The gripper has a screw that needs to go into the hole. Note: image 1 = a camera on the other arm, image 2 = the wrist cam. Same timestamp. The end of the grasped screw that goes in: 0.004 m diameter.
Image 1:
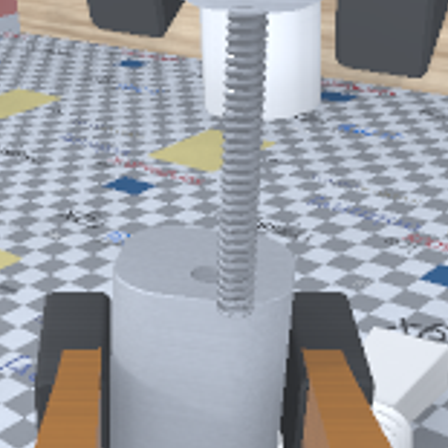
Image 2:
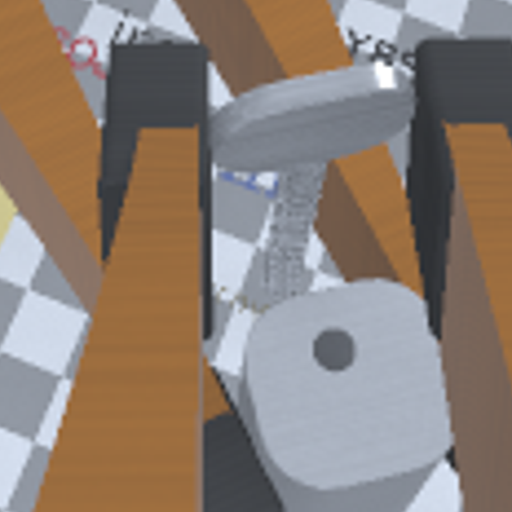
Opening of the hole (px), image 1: (210, 274)
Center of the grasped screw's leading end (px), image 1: (234, 309)
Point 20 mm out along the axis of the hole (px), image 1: (221, 102)
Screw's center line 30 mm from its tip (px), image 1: (247, 24)
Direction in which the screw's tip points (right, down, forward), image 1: [0.01, 0.92, 0.39]
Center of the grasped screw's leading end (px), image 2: (280, 281)
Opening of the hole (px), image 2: (334, 349)
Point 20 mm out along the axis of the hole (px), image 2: (353, 289)
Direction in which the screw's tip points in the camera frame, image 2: [-0.02, 0.56, 0.83]
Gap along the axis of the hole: 0.2 mm
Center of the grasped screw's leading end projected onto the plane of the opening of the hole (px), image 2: (279, 281)
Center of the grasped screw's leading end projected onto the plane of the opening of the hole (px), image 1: (234, 311)
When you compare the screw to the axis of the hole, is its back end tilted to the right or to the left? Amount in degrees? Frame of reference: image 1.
Left, 2 degrees
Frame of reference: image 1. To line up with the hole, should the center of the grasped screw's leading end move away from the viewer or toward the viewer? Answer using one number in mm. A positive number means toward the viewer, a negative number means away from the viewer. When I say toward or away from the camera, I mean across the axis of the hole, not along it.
-8.2
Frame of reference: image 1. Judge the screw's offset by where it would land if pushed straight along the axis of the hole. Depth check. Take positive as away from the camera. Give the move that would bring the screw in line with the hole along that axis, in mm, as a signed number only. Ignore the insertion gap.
+8.2
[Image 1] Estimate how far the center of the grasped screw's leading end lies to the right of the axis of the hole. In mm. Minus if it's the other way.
+2.9
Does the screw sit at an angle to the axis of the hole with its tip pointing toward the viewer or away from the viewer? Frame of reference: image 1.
Away
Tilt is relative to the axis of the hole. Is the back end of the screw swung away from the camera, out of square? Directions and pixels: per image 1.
No
